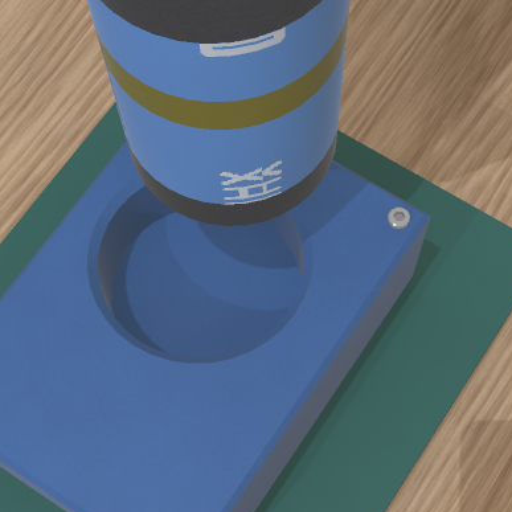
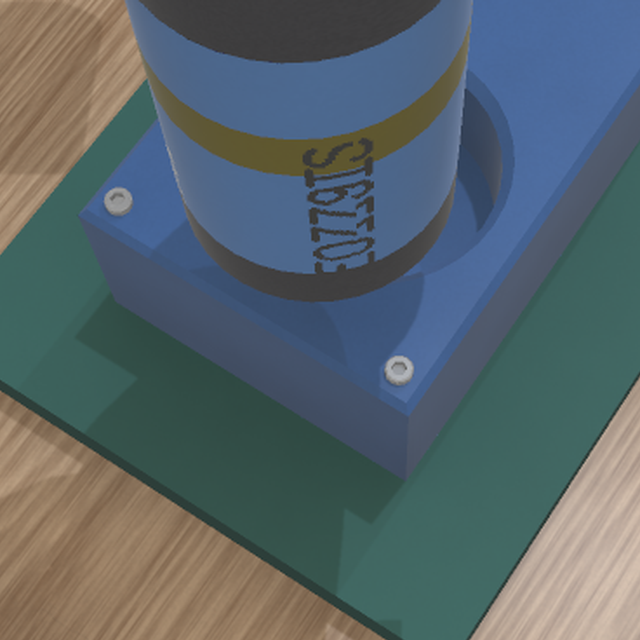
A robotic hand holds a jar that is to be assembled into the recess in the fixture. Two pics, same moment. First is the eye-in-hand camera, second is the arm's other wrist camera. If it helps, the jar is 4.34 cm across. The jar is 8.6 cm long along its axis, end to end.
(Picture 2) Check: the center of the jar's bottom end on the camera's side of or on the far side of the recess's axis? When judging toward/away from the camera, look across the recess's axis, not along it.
Camera's side
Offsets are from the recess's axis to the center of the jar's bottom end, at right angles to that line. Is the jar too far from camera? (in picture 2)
No
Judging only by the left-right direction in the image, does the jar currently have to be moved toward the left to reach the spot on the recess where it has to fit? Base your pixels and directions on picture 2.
No
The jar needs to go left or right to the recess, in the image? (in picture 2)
Right
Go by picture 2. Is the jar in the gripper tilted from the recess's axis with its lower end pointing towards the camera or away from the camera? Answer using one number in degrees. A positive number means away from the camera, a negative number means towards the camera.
0.0
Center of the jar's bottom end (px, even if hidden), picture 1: [233, 137]
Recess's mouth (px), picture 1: [200, 256]
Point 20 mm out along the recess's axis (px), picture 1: [191, 214]
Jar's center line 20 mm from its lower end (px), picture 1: [228, 79]
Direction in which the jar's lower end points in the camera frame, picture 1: [0.01, 0.30, 0.96]
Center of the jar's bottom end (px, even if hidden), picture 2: [319, 185]
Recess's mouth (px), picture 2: [372, 157]
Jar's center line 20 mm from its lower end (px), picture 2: [312, 109]
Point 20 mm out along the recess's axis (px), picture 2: [371, 87]
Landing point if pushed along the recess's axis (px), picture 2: [325, 247]
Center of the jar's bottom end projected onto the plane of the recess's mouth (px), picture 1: [238, 184]
